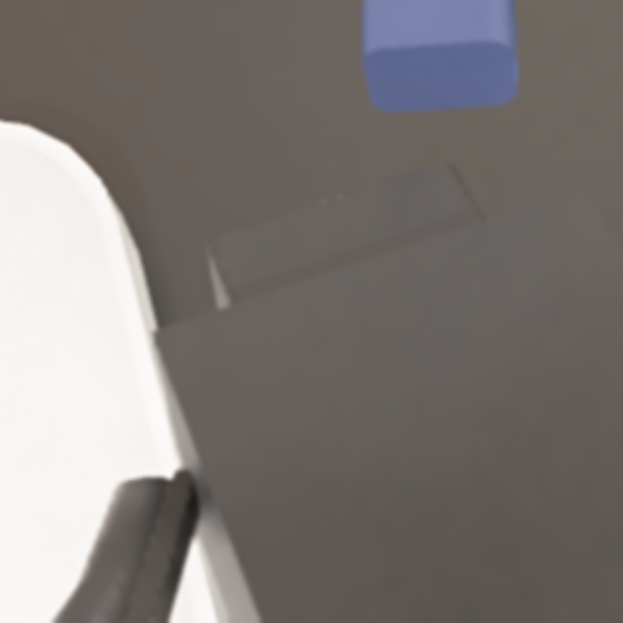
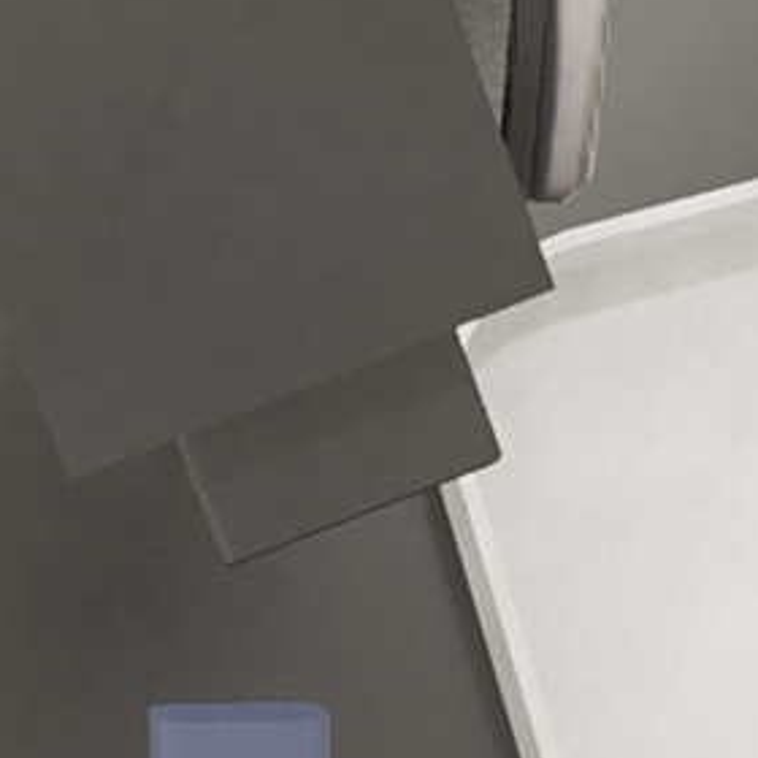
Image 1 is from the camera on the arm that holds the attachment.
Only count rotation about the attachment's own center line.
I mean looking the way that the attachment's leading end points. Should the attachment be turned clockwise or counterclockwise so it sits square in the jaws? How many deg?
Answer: Clockwise, 2 deg
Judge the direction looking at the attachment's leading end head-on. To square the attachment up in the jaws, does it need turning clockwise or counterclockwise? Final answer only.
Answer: Counterclockwise
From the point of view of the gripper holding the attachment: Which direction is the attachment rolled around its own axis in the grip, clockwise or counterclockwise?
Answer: Counterclockwise
